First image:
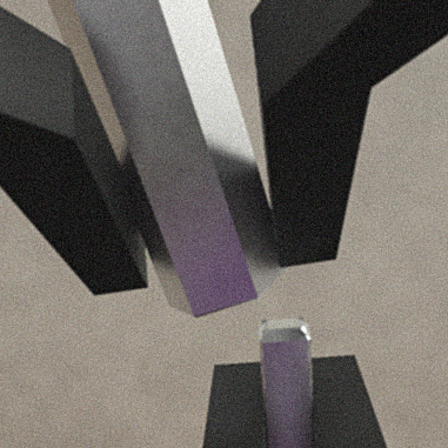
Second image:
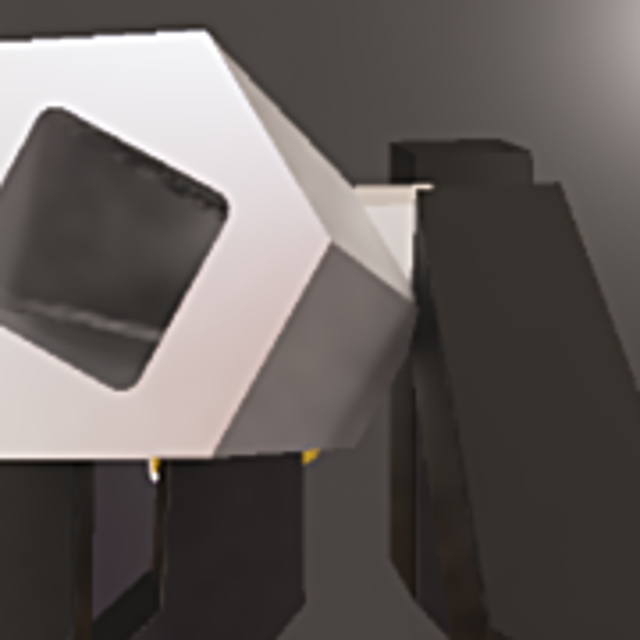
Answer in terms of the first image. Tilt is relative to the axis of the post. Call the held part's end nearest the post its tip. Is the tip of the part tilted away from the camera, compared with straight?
Yes
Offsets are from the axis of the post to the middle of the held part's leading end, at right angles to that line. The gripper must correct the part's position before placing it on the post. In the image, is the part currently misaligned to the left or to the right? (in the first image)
To the left
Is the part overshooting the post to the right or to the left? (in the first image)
left
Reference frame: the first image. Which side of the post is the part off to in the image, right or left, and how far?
Left, 6.3 mm
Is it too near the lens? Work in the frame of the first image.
Yes
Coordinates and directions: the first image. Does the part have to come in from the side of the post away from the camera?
No
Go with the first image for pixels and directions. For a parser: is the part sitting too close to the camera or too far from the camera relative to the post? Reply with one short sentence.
It is too close to the camera.
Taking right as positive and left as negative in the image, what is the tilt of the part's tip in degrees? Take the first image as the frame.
13.9°
